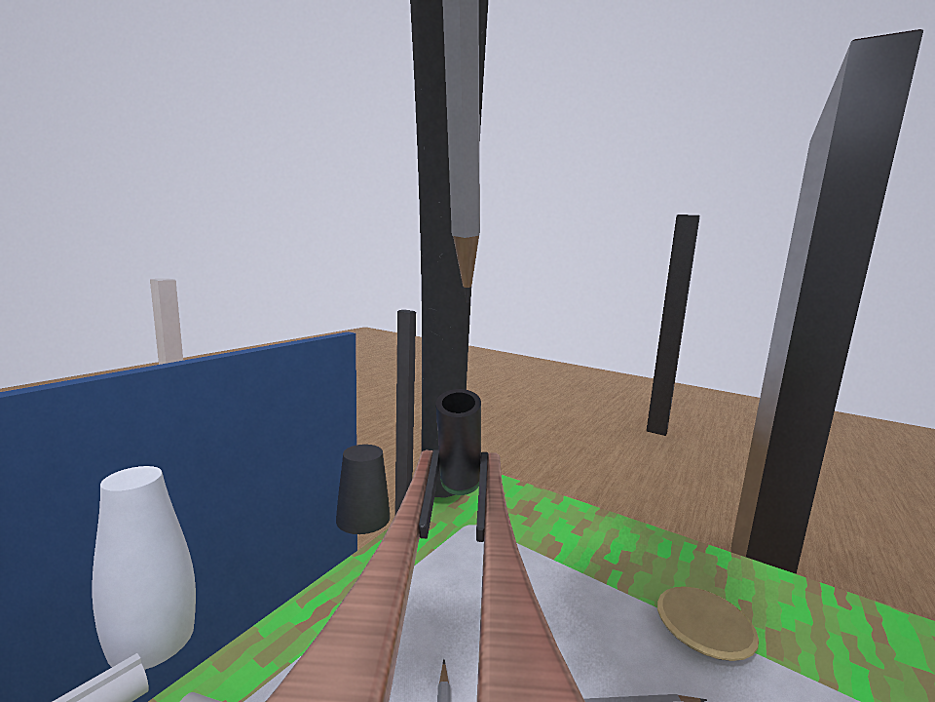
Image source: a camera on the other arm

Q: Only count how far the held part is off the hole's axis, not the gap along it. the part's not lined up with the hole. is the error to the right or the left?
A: to the right

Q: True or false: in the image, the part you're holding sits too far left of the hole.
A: False

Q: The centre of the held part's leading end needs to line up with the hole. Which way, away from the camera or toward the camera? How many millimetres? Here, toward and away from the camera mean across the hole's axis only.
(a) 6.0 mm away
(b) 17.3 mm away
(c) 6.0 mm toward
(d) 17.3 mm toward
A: d

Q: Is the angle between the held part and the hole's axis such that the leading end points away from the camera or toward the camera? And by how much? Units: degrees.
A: Toward, 1 deg

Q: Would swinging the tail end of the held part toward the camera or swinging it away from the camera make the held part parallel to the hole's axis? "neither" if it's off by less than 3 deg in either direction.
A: neither

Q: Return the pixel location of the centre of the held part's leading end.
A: [467, 302]

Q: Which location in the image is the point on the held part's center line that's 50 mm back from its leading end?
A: [463, 132]

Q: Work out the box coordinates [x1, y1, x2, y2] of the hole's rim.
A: [441, 392, 475, 413]

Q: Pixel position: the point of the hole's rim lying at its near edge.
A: [458, 413]

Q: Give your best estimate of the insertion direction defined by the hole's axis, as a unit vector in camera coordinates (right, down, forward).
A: [0.02, 0.86, 0.52]

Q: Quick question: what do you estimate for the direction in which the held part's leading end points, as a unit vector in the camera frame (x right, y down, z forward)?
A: [0.02, 0.87, 0.50]

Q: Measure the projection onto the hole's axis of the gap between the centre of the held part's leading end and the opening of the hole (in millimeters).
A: 27.5 mm

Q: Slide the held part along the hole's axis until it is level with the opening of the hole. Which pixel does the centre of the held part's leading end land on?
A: [468, 372]

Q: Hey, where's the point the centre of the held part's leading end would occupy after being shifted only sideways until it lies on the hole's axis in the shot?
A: [456, 327]
